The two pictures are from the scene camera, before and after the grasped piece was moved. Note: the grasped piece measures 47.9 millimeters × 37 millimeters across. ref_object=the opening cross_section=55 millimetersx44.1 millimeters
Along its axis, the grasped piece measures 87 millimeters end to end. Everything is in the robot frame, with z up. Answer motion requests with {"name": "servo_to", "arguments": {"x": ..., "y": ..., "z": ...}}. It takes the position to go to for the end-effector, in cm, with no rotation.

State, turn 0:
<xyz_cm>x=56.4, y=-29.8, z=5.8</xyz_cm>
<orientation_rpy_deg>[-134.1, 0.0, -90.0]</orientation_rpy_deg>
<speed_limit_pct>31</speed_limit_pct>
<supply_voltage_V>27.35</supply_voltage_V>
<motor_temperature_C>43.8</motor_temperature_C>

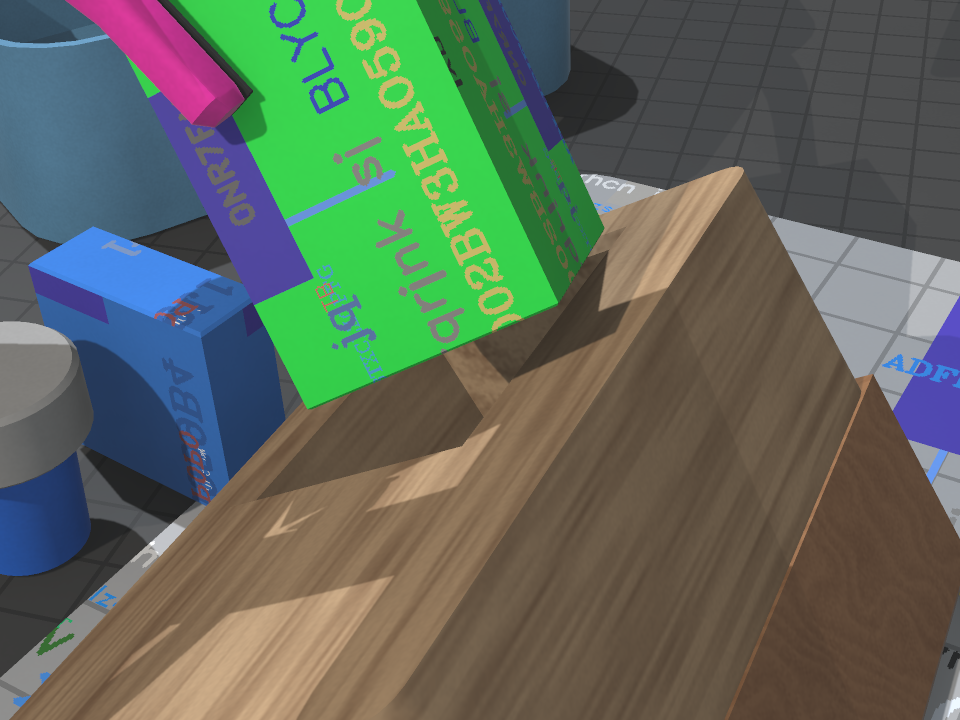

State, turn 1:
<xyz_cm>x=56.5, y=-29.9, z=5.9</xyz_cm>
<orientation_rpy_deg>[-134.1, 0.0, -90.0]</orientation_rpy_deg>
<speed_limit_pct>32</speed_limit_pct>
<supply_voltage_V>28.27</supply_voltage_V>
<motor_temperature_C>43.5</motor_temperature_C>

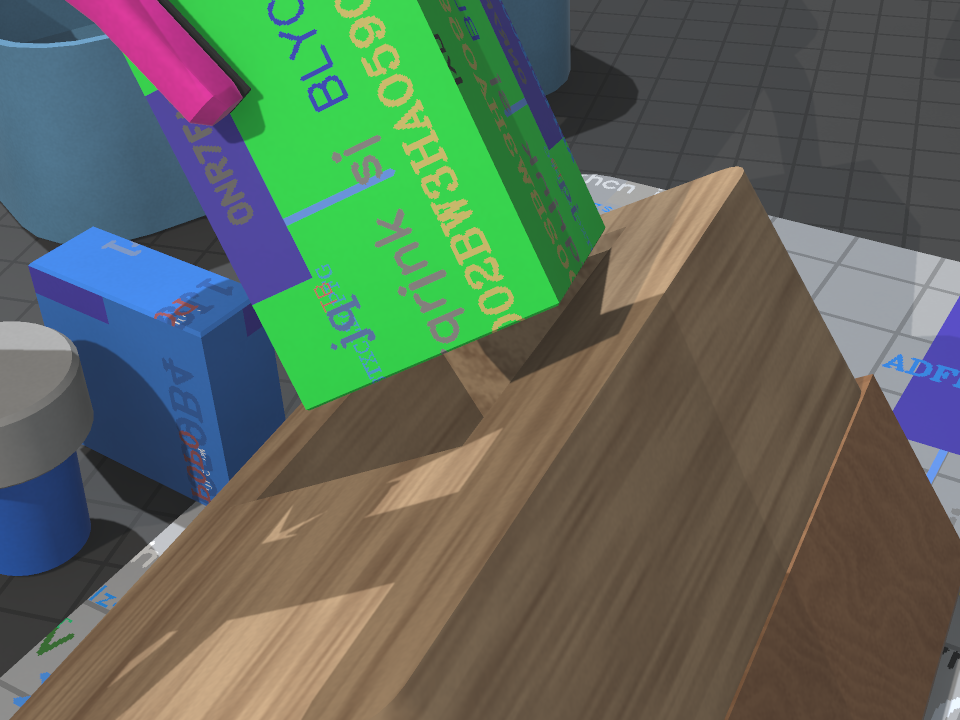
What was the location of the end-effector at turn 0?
x=56.4, y=-29.8, z=5.8
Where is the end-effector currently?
x=56.5, y=-29.9, z=5.9
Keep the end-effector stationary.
{"name": "servo_to", "arguments": {"x": 56.5, "y": -29.9, "z": 5.9}}
